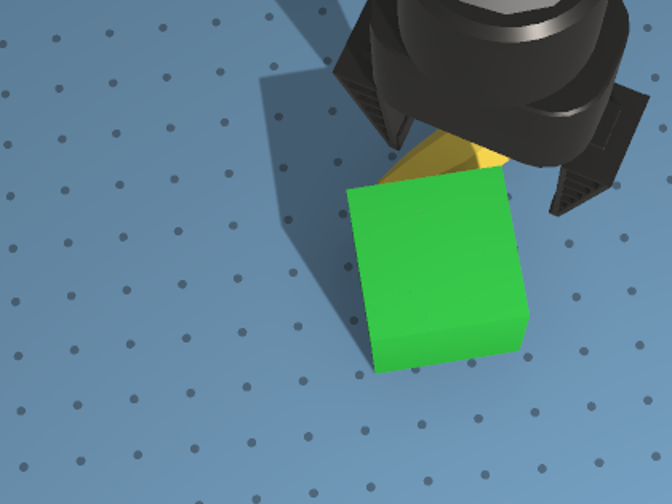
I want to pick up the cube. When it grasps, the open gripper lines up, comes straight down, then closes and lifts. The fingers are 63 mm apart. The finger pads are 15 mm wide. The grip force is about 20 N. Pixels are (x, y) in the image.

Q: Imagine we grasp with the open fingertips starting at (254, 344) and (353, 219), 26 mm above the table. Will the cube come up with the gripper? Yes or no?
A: No
